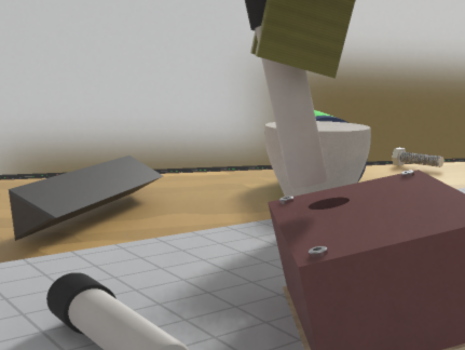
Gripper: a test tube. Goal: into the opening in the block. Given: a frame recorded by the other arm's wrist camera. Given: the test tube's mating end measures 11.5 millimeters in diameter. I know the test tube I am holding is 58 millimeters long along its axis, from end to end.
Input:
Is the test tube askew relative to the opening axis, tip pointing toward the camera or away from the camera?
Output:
toward
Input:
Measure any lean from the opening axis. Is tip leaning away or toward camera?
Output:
toward
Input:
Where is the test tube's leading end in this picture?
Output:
(308, 184)
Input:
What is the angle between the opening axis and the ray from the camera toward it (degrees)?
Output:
76 degrees
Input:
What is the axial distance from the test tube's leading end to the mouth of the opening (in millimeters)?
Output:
6.8 mm
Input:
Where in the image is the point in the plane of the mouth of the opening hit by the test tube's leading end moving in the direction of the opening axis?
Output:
(313, 206)
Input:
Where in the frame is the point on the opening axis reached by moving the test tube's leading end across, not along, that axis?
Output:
(324, 181)
